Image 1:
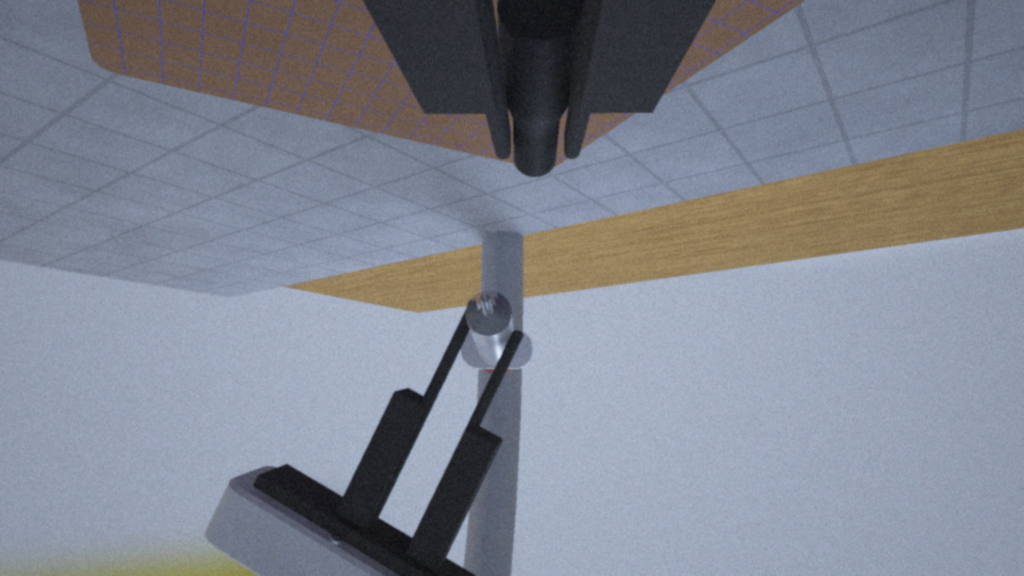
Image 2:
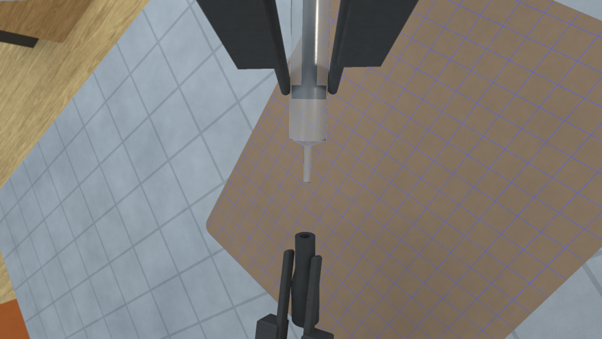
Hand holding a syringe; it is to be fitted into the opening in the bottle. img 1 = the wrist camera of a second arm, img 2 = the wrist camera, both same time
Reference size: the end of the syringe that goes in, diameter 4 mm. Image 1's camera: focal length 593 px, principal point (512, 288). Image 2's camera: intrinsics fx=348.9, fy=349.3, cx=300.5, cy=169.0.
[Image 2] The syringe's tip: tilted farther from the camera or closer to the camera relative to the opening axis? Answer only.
Closer
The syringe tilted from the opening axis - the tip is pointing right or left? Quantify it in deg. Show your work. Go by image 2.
Tip at (307, 182)
50 mm back along its center line: (309, 75)
If it were straight, that would be at (306, 75)
The difference has a component of 2.4 px right
At about 2.21 px/mm, that's 2.4 / 2.21 = 1.1 mm
Its rear end leans asin(1.1 / 50) = 1° that way, so its tip points left
Answer: 1 degree left
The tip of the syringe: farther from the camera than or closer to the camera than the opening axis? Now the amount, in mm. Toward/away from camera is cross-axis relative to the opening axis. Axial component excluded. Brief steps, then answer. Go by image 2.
Image 2: tip at (307, 182), opening at (305, 236)
Image 1: tip at (485, 298), opening at (534, 158)
Let g be the gap along the axis, d the offset away from image 2's camera, and s the offset to the right in image 2
s ≈ 1.1 mm
In image 2 it looks 25.5 mm out along the axis: 0.91 g + 0.42 d = 25.5
In image 1 it looks 47.8 mm out along the axis: 0.53 g - 0.76 d - 0.36 s = 47.8
Solving: g = 43.3 mm, d = -33.2 mm
Answer: 33.2 mm closer
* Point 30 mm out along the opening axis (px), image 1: (532, 206)
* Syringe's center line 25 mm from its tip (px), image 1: (489, 315)
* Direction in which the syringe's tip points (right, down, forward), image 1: [-0.02, -0.29, -0.96]
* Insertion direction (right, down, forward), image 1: [-0.01, -0.34, -0.94]
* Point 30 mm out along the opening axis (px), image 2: (305, 188)
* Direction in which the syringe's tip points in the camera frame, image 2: [-0.02, 0.98, 0.19]
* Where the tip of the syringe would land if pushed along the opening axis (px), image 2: (307, 263)
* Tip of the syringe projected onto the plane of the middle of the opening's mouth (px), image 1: (476, 248)
